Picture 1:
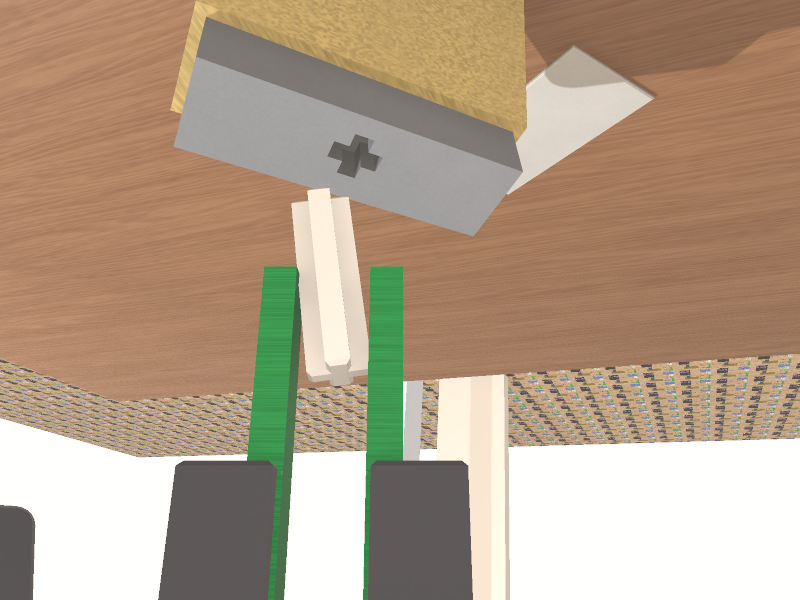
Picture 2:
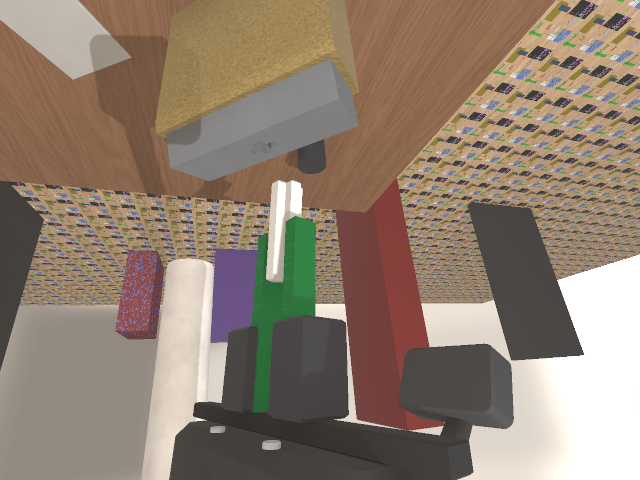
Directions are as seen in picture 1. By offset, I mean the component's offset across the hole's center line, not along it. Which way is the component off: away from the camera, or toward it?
toward

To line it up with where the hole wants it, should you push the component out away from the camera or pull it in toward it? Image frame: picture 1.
Push out

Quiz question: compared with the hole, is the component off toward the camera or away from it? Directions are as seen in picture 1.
Toward it

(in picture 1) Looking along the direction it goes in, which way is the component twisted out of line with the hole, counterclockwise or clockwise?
It's twisted 25° counterclockwise out of line.

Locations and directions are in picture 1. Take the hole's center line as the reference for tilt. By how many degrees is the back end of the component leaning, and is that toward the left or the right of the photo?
6°, toward the right.

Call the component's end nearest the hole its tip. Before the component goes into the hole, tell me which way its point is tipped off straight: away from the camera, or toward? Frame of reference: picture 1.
Toward

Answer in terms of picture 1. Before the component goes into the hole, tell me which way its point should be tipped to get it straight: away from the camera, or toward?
Away

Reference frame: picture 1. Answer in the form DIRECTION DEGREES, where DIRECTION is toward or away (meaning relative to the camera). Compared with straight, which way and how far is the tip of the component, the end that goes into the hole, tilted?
toward 11

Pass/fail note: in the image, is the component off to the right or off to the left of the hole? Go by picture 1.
Off to the left
